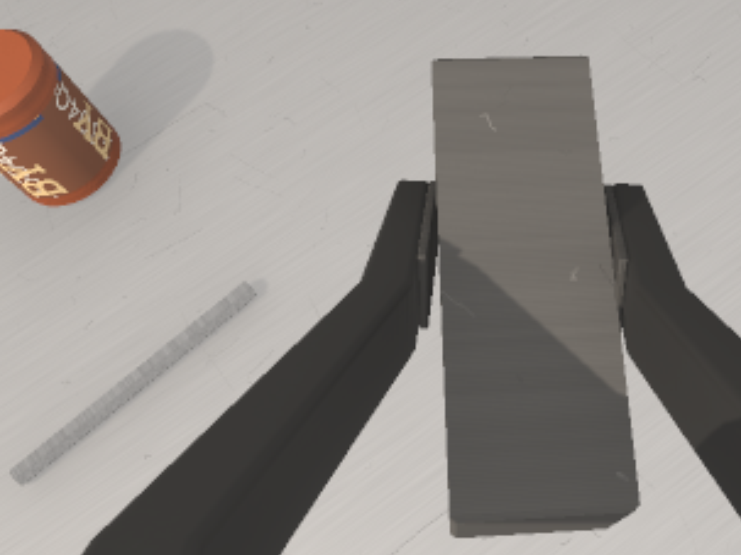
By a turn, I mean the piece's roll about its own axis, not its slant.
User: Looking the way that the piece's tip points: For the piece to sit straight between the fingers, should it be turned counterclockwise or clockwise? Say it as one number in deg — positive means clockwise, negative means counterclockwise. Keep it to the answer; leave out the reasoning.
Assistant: -2

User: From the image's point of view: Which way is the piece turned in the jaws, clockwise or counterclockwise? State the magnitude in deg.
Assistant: 2° clockwise

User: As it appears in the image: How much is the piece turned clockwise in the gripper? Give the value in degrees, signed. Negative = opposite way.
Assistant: +2
